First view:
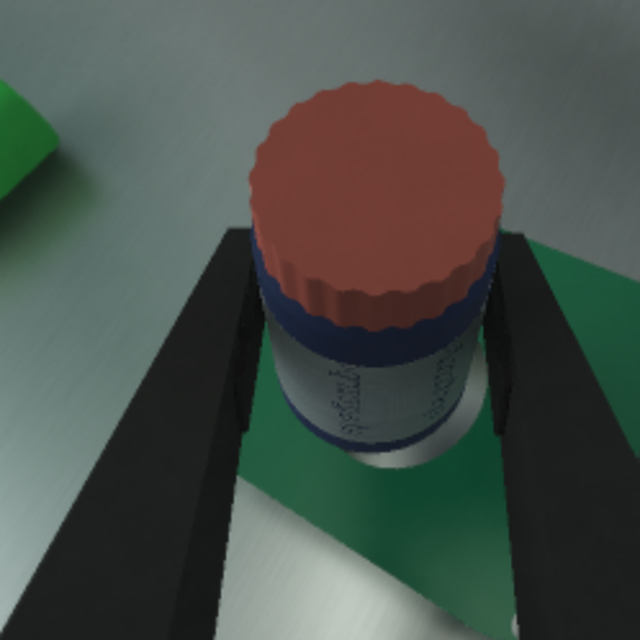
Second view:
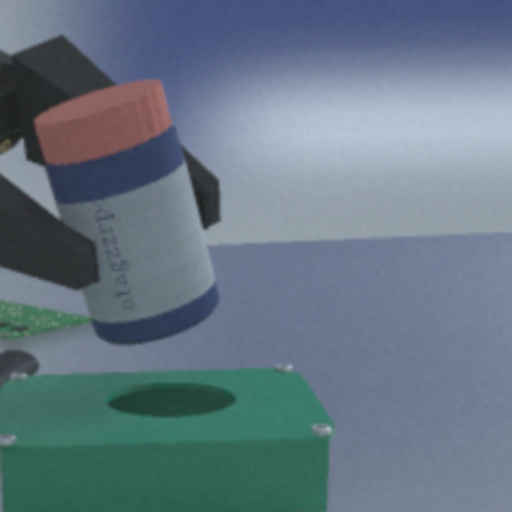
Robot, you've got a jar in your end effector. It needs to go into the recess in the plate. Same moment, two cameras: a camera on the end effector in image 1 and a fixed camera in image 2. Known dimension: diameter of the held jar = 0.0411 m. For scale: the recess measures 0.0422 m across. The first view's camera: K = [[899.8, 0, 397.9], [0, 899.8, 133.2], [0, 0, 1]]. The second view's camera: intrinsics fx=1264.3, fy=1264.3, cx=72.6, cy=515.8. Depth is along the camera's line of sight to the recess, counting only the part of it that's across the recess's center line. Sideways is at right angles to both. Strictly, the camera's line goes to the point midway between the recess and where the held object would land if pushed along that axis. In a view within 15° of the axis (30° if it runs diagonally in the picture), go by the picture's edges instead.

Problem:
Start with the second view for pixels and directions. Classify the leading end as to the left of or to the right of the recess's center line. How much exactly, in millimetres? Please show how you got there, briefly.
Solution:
Leading end at (158, 320), recess at (170, 399)
Gap along the axis ≈ 24.7 mm
Pushed straight in, it lands at (159, 395)
Its miss has a component of 11.3 px to the left
Scale that way ≈ 3.09 px/mm
Offset = 11.3 / 3.09 = 3.7 mm
Final answer: left, 3.7 mm
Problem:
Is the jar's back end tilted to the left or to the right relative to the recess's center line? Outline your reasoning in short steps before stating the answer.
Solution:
Leading end at (158, 320)
50 mm back along its center line: (115, 167)
If it were straight, that would be at (156, 158)
The difference has a component of 40.6 px to the left
At about 3.3 px/mm, that's 40.6 / 3.3 = 12.3 mm
Its back end leans asin(12.3 / 50) = 14° that way, so its leading end points to the right
Final answer: left
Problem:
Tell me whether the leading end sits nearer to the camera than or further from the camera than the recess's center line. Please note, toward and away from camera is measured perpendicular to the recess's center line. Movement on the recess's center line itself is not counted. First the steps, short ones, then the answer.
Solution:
The second view: leading end at (158, 320), recess at (170, 399)
The first view: leading end at (373, 359), recess at (400, 379)
Let g be the gap along the axis, d the offset away from the second view's camera, and s the offset to the right in the second view
s ≈ -3.6 mm
In the second view it looks 25.1 mm out along the axis: 0.96 g + 0.26 d = 25.1
In the first view it looks -2.8 mm across the axis (right is positive): -0.9 d - 0.43 s = -2.8
Solving: g = 24.8 mm, d = 4.8 mm
Final answer: further
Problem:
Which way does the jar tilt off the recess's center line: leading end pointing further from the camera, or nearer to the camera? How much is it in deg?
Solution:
further, 7°
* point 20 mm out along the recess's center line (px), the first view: (378, 343)
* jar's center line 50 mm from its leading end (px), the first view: (375, 244)
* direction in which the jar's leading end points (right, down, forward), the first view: [-0.03, 0.59, 0.80]
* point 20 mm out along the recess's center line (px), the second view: (169, 337)
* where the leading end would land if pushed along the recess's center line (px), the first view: (401, 403)
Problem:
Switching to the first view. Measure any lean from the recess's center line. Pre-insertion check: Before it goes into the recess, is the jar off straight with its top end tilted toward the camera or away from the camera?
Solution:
Its top end is tilted 10° toward the camera.
